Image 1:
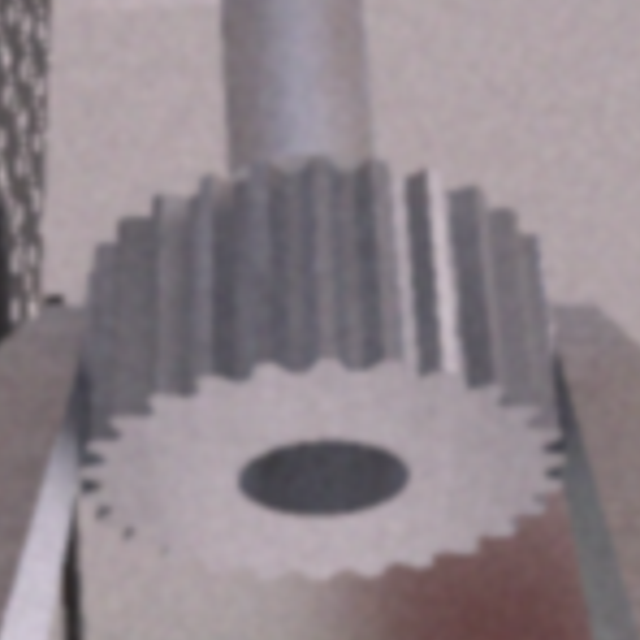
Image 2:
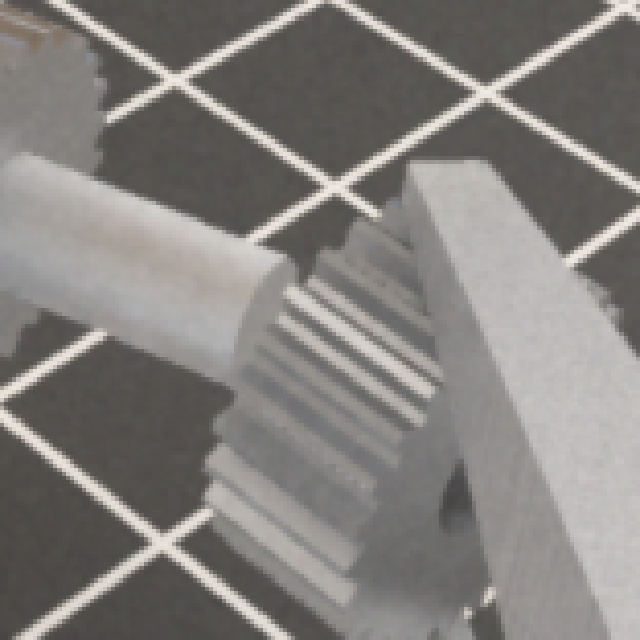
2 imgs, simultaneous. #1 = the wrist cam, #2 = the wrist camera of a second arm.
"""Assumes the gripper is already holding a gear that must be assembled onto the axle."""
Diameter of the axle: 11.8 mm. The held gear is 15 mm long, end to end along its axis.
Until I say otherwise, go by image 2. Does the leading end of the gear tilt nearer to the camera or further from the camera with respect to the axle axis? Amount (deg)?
10 degrees further
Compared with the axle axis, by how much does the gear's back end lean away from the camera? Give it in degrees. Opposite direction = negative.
-10
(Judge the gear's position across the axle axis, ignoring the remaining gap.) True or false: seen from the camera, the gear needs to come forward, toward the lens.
False
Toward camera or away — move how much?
1.3 mm away from the camera.
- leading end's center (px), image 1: (315, 284)
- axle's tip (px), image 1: (303, 177)
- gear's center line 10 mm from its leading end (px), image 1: (320, 407)
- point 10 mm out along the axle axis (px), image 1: (312, 305)
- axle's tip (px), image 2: (264, 324)
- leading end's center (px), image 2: (349, 369)
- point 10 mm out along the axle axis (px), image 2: (369, 367)
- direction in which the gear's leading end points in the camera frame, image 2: [-0.72, -0.41, 0.56]
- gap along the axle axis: 8.9 mm
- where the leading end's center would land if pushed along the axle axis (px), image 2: (256, 331)
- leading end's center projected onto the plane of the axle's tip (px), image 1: (308, 171)
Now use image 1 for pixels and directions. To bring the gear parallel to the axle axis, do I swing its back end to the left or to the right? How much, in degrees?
1 degree right
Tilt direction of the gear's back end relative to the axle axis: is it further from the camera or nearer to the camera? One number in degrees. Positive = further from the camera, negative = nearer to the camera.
-16
